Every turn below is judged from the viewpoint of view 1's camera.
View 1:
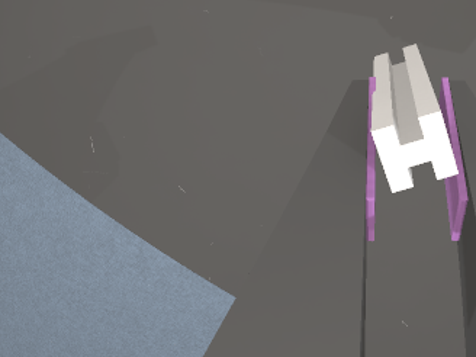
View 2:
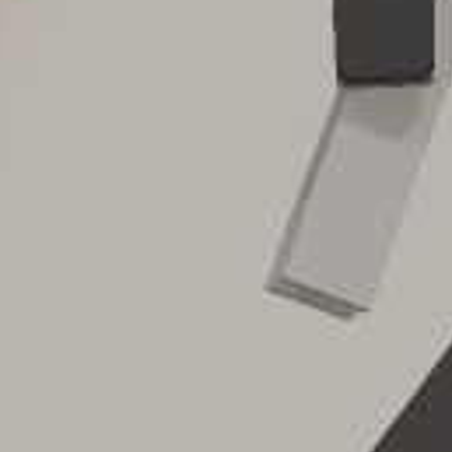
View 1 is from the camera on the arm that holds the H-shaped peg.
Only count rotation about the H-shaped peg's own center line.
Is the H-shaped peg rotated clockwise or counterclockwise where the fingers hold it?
counterclockwise
